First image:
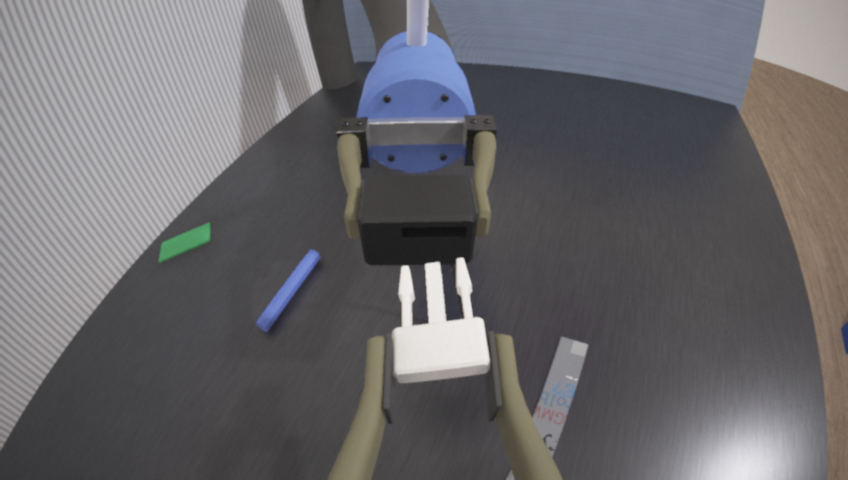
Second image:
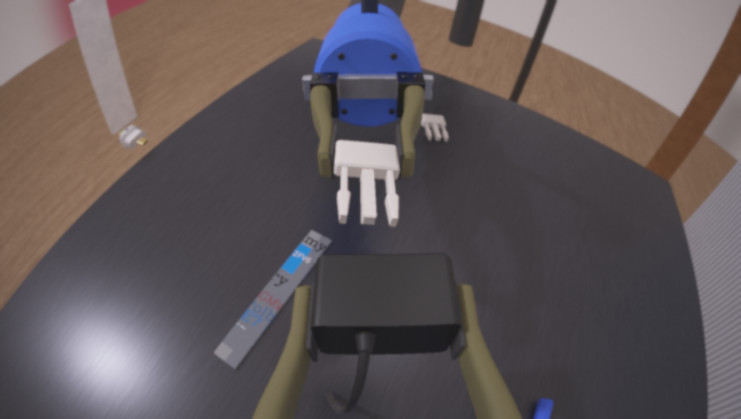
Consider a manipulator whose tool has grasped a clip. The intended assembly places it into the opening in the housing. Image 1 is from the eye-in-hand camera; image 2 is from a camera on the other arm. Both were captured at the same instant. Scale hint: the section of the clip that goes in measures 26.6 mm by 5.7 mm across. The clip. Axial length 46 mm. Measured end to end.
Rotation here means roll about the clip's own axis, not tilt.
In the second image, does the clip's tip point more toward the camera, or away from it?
Toward
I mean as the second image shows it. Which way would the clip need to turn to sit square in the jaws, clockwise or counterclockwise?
Counterclockwise
